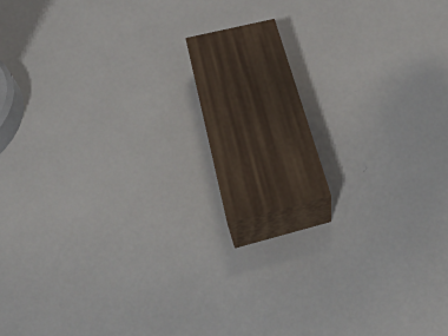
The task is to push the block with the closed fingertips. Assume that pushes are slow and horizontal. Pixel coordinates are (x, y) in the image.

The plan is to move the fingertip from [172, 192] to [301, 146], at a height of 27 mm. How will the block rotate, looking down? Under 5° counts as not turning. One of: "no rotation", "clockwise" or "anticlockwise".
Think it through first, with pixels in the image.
In the image, it goes mostly right.
The center of mass is at [255, 126]. Projected to the push's height, it's at [254, 117].
The push's line passes below the center of mass.
Pushing right, below the center of mass, turns it counterclockwise.
Answer: anticlockwise
